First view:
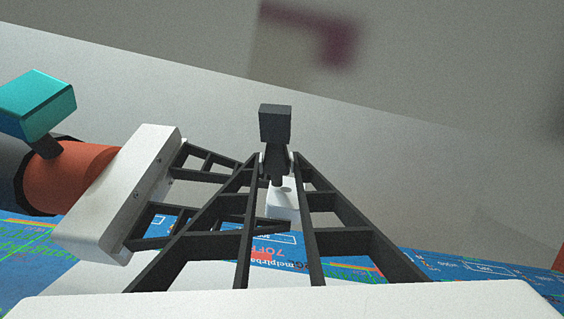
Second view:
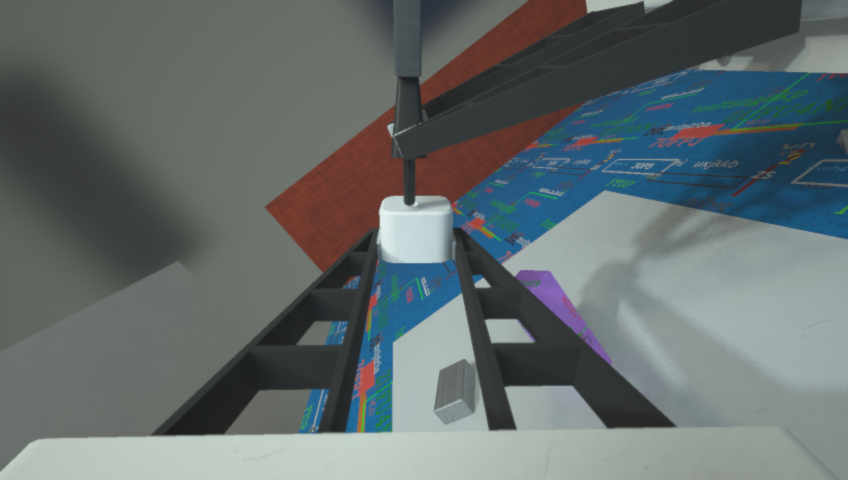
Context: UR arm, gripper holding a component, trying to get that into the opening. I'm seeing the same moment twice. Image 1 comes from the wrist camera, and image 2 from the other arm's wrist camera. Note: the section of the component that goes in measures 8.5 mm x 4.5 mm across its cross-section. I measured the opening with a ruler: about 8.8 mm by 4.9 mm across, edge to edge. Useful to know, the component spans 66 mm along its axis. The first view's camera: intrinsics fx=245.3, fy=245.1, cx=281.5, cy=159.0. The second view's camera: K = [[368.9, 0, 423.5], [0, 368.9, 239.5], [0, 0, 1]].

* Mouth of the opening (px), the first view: [286, 189]
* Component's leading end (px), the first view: [276, 184]
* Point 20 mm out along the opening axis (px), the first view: [289, 171]
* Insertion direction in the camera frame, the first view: [-0.09, 0.67, 0.73]
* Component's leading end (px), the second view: [409, 201]
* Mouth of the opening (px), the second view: [411, 203]
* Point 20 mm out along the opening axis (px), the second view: [411, 153]
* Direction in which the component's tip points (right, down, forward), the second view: [-0.01, 0.90, 0.43]
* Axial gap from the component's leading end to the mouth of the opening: 2.6 mm
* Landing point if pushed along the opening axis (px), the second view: [409, 208]
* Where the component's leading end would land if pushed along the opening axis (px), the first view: [276, 186]
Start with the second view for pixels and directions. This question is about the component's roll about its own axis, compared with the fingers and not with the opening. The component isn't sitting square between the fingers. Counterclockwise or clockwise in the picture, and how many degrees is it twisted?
Clockwise, 9°
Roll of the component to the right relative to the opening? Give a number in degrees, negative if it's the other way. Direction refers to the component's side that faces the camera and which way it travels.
0
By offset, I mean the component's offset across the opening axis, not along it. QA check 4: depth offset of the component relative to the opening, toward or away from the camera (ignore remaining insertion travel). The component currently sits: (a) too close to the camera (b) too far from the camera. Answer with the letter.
a
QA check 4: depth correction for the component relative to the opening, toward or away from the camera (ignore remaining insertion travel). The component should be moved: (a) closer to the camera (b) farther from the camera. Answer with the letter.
b
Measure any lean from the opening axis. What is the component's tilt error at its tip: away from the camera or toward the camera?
The tip is off by 5° away from the camera.
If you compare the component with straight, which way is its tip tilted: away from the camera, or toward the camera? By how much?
Away from the camera, 5 degrees
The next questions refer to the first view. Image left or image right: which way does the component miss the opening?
Image left
